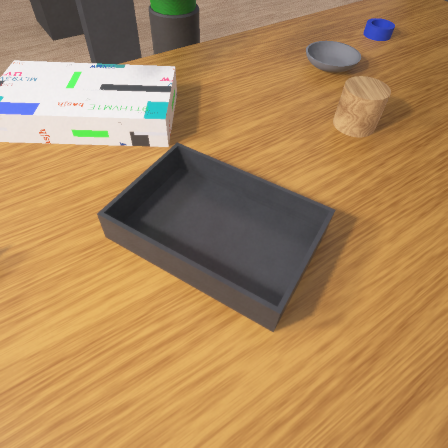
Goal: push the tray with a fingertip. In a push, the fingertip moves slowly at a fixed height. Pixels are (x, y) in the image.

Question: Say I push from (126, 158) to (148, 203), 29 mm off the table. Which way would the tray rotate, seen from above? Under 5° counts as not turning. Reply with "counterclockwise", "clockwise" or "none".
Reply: counterclockwise
